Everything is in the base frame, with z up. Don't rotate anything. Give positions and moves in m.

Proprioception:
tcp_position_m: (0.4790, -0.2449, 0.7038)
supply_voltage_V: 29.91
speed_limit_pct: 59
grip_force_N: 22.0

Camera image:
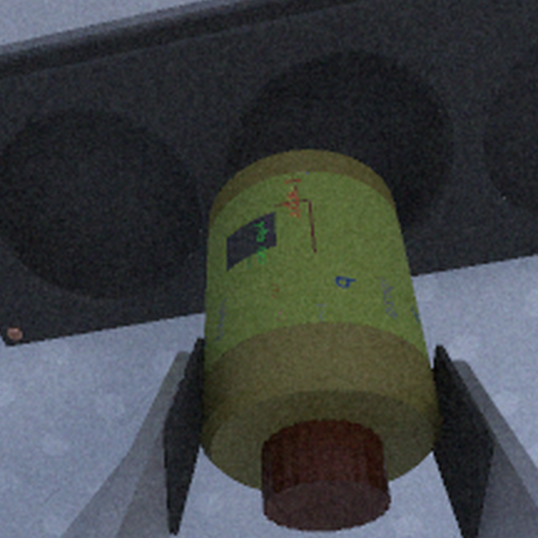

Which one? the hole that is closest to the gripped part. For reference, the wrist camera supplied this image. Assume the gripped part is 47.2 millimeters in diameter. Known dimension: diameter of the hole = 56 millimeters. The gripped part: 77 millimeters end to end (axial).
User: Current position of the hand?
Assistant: (0.4790, -0.2449, 0.7038)

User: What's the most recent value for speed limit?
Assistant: 59%
